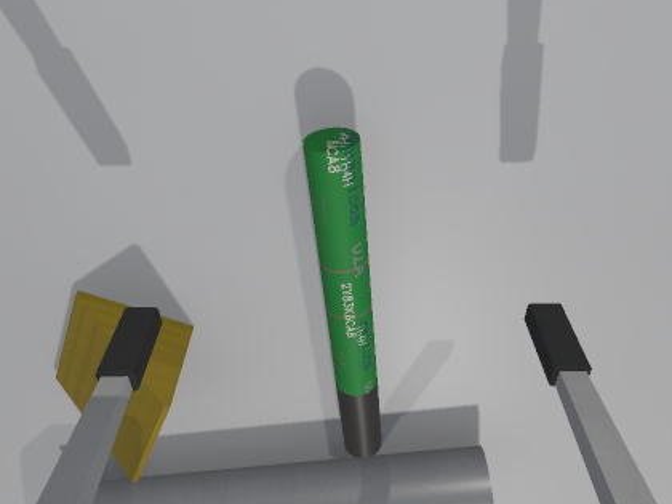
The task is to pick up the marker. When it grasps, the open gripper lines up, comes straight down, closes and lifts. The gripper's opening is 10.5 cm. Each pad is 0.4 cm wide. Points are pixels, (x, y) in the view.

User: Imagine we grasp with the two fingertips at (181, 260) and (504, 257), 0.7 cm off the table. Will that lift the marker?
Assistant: Yes
